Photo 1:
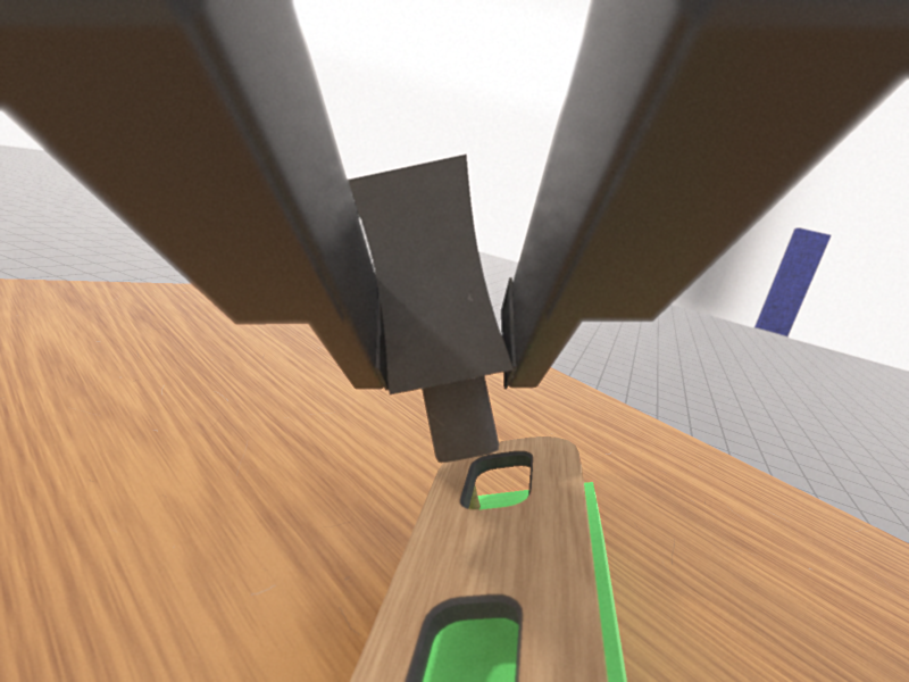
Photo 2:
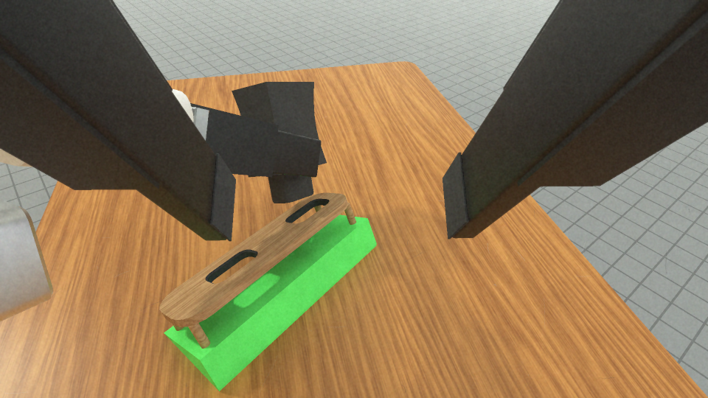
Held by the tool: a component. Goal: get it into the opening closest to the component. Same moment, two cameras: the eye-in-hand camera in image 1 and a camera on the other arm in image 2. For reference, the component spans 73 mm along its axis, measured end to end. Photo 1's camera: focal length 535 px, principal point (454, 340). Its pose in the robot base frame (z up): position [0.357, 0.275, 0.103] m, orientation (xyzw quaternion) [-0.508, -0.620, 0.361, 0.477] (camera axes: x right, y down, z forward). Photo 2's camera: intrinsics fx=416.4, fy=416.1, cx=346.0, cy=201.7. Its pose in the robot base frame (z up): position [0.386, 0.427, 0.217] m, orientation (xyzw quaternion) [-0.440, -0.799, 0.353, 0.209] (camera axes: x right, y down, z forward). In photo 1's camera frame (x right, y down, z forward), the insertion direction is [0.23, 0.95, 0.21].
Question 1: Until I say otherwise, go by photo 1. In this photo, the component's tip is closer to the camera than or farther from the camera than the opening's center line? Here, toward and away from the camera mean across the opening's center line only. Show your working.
Photo 1: tip at (468, 451), opening at (498, 477)
Photo 2: tip at (293, 198), opening at (307, 210)
Let g be the gap along the axis, d the offset away from photo 1's camera, and s the offset to the right in photo 1
s ≈ -6.3 mm
In photo 1 it looks 8.6 mm out along the axis: 0.89 g + 0.45 d + 0.01 s = 8.6
In photo 2 it looks -5.3 mm across the axis (right is positive): 0.69 d + 0.72 s = -5.3
Solving: g = 10.3 mm, d = -1.1 mm
=> Closer

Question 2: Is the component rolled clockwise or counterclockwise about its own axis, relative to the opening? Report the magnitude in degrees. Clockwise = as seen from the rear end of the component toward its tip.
12° counterclockwise

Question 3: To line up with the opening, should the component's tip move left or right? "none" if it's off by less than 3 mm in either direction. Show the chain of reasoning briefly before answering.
Tip at (468, 451), opening at (498, 477)
Gap along the axis ≈ 10.3 mm
Pushed straight in, it lands at (476, 484)
Its miss has a component of 22.4 px left
Scale that way ≈ 3.56 px/mm
Offset = 22.4 / 3.56 = 6.3 mm
=> Right

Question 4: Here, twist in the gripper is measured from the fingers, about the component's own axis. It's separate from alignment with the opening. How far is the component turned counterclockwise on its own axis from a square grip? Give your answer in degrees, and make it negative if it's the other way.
-3

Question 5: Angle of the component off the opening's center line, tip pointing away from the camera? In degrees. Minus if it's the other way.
-17

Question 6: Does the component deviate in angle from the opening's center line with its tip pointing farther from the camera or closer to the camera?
Closer
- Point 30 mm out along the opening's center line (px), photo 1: (474, 377)
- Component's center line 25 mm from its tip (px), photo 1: (450, 362)
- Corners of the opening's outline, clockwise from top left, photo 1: (475, 457), (530, 449), (526, 502), (459, 510)
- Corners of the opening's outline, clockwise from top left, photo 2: (283, 220), (314, 198), (331, 200), (299, 223)
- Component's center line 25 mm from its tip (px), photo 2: (287, 161)
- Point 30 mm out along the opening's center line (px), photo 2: (290, 170)
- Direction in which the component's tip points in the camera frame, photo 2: [0.15, 0.97, 0.18]
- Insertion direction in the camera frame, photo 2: [0.32, 0.87, 0.39]
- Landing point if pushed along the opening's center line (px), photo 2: (299, 211)

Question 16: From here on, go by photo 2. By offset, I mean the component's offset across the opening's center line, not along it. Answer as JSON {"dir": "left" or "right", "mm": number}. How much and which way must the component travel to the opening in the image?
{"dir": "right", "mm": 5.3}

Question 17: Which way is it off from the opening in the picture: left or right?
Left
